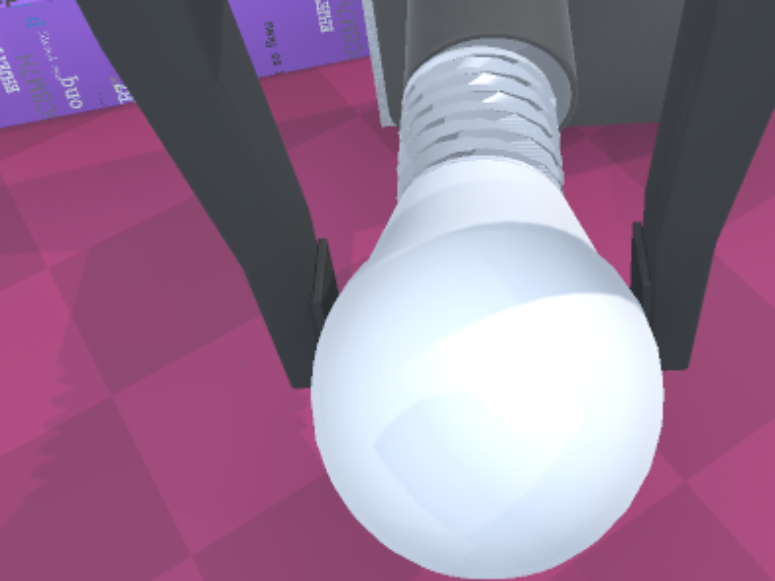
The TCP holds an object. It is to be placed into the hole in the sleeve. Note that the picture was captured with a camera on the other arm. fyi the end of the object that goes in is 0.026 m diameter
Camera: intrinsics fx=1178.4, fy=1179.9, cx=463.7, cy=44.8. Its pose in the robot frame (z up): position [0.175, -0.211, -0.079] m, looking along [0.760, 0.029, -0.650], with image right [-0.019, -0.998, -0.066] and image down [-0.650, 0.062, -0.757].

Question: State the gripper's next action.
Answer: Shift the object 2 mm right. Then slide it straight in.
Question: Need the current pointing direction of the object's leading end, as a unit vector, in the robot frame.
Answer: [1.00, -0.01, 0.00]
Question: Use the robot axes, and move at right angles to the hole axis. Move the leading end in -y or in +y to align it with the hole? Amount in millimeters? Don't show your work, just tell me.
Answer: 2 mm -y
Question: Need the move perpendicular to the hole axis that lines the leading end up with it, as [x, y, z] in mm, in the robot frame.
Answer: [0.0, -2.2, 0.1]
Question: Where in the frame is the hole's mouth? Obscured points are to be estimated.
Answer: (491, 99)
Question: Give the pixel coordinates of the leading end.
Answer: (477, 100)
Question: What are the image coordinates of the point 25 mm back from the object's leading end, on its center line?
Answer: (481, 215)
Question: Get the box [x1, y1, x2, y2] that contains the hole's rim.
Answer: [411, 38, 570, 155]
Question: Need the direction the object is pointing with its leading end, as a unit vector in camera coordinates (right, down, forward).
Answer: [-0.01, -0.65, 0.76]
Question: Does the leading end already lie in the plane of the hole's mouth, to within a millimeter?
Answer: yes
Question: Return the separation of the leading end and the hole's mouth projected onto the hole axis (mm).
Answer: 0
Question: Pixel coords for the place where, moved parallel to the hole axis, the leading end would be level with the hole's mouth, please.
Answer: (477, 100)
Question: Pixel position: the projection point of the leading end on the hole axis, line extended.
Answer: (491, 99)
